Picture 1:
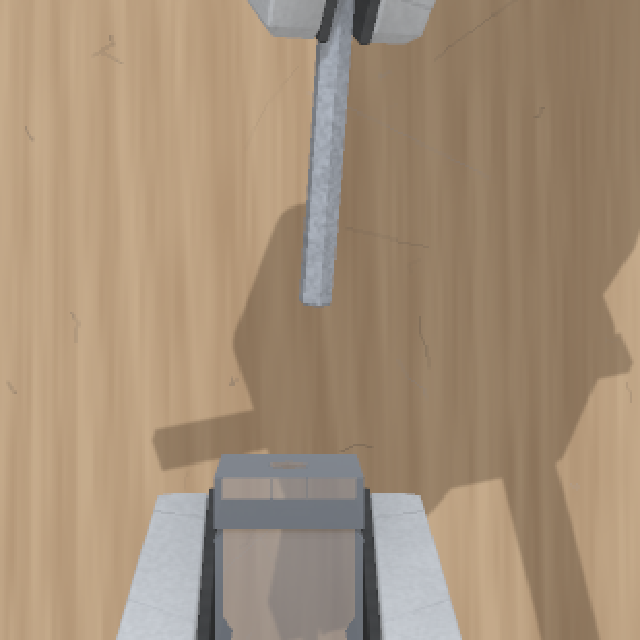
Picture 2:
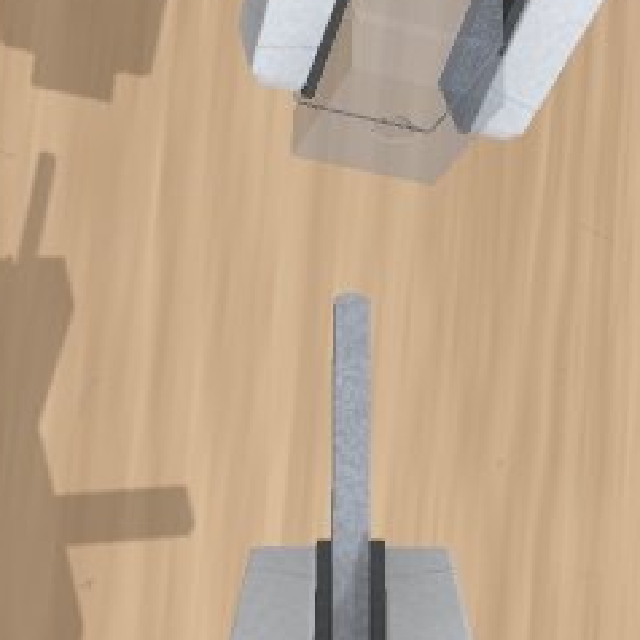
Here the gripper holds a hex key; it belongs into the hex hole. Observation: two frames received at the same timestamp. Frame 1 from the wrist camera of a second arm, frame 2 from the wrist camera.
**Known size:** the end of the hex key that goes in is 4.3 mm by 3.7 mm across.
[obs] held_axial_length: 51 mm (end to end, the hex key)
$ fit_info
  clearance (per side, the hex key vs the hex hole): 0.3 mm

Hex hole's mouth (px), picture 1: [289, 465]
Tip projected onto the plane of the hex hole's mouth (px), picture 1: [314, 459]
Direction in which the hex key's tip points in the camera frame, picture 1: [-0.06, 0.94, 0.34]
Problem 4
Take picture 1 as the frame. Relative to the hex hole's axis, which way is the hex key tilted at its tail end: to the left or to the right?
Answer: Right
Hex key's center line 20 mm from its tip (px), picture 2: [350, 456]
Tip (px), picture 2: [351, 302]
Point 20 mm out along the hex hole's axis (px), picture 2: [395, 290]
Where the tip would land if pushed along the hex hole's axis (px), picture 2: [353, 144]
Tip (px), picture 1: [315, 303]
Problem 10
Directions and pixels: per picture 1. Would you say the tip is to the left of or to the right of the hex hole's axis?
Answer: Right
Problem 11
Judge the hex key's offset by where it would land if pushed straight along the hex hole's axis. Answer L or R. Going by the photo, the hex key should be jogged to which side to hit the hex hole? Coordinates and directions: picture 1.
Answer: L
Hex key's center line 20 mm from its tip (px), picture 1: [326, 141]
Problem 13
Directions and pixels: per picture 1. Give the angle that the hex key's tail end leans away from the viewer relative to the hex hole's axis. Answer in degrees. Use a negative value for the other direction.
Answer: -10.2
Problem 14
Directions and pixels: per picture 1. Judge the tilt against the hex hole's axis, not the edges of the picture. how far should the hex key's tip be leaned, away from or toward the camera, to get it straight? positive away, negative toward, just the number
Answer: -10.2°
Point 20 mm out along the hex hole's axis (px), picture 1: [289, 305]
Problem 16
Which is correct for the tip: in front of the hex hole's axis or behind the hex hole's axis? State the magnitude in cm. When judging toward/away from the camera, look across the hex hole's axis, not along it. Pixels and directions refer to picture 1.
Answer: 0.44 cm behind
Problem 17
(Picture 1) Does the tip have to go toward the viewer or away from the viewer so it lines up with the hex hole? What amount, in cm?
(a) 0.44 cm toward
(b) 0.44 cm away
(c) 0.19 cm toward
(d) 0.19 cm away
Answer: a
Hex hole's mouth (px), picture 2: [395, 130]
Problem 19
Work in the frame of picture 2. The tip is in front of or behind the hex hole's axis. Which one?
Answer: Behind
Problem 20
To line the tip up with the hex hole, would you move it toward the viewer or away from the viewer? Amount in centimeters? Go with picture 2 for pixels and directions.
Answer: 0.28 cm toward
